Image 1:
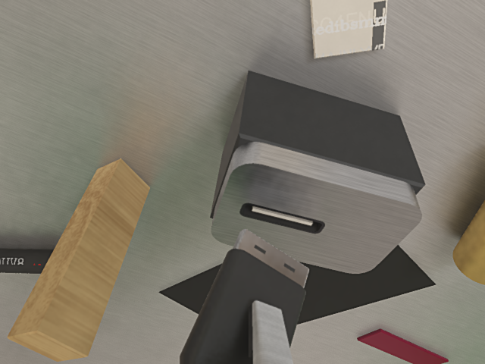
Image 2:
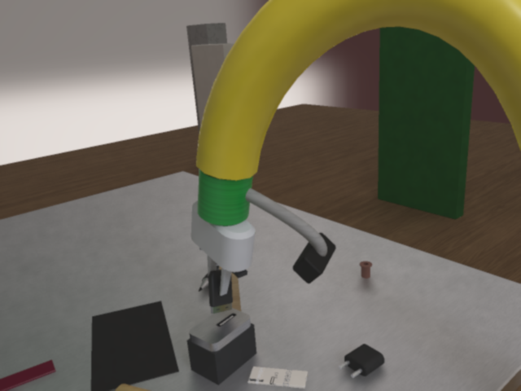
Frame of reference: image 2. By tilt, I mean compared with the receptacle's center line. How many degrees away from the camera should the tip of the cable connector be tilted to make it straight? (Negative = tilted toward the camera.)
17°
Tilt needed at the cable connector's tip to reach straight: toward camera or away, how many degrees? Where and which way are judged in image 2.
Away, 17°
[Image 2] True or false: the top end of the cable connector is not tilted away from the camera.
False
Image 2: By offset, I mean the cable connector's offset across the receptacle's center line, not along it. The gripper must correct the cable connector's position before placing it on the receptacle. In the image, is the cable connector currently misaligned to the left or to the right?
To the left
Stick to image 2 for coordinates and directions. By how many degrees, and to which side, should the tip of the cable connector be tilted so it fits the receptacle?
3° to the right
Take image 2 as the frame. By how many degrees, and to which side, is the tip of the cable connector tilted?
3° to the left
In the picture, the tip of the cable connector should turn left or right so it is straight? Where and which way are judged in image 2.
right
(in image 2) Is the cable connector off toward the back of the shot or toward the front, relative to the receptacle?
Toward the back
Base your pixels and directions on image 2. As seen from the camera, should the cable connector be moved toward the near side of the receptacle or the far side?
near
